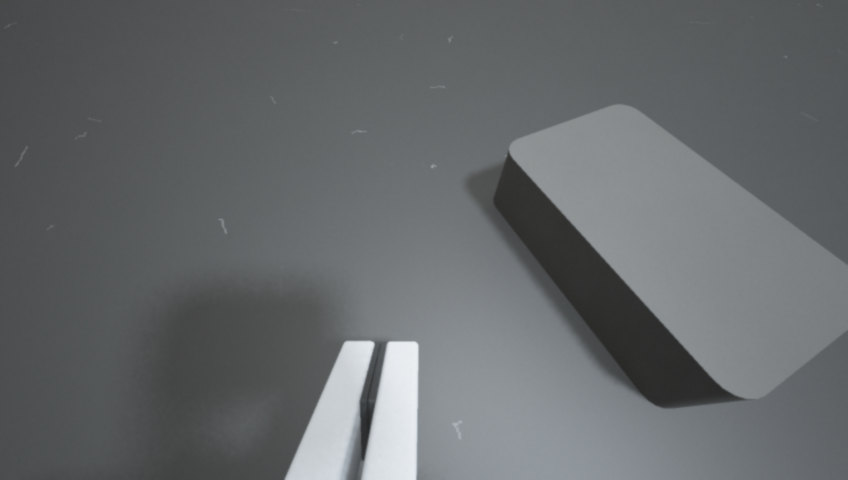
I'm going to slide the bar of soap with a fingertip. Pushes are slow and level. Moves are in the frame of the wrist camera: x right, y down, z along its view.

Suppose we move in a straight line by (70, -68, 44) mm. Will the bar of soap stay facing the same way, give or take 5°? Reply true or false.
false
